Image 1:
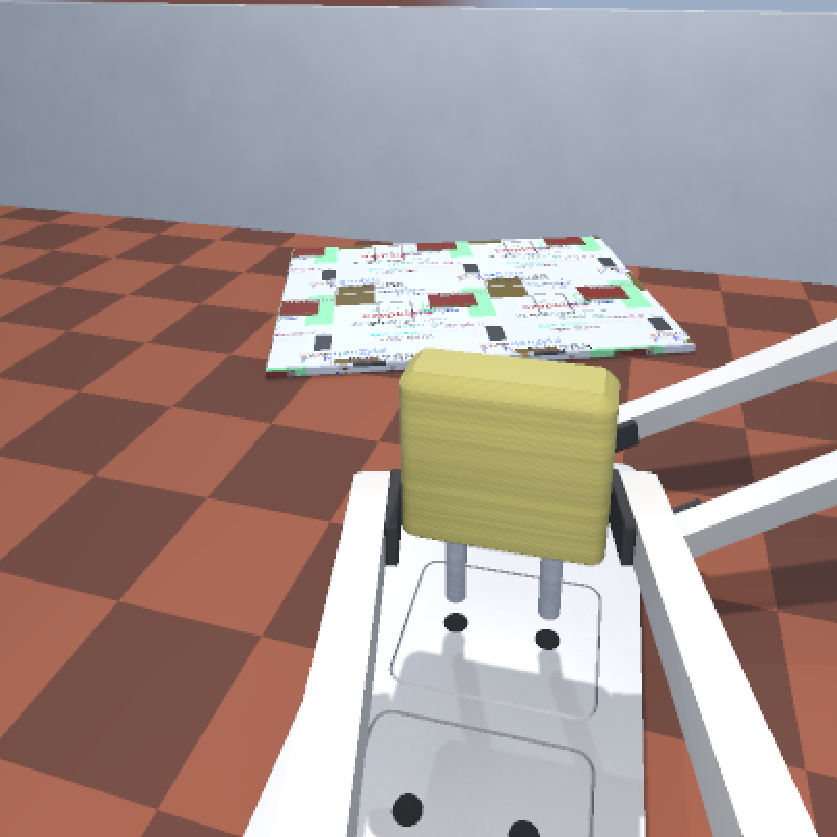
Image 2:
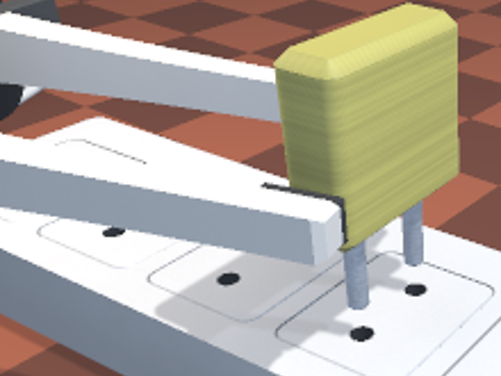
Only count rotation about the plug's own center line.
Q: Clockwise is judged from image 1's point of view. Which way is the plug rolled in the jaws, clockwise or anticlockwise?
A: clockwise
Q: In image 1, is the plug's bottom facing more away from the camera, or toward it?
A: away
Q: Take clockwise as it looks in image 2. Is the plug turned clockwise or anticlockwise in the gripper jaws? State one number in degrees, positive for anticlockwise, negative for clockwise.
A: -12
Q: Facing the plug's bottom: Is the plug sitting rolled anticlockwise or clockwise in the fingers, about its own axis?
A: anticlockwise
